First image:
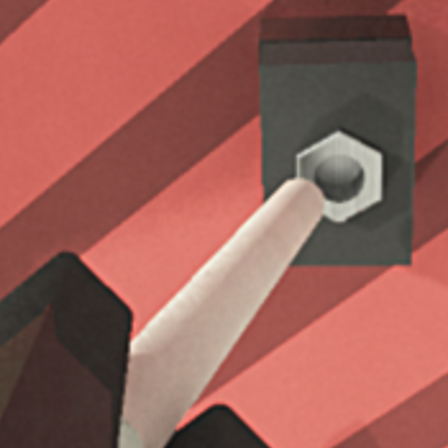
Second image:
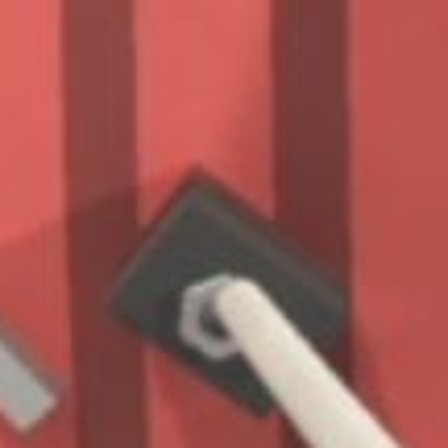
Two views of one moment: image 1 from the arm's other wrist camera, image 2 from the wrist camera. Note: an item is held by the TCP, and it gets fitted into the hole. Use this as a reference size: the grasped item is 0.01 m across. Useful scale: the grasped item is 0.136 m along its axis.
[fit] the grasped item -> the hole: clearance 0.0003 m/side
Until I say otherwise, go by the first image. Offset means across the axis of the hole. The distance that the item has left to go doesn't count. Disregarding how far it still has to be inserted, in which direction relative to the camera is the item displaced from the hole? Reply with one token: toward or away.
away
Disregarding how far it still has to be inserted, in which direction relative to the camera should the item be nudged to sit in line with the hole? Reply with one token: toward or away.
toward
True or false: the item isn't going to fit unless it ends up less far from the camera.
True
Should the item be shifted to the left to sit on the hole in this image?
No
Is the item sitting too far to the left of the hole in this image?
Yes
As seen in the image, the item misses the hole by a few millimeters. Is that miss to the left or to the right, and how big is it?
To the left, 8 mm
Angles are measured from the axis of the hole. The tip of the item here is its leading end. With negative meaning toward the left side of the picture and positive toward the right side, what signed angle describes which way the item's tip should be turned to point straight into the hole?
-8°
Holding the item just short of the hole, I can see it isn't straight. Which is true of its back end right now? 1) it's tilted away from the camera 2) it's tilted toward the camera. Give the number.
2
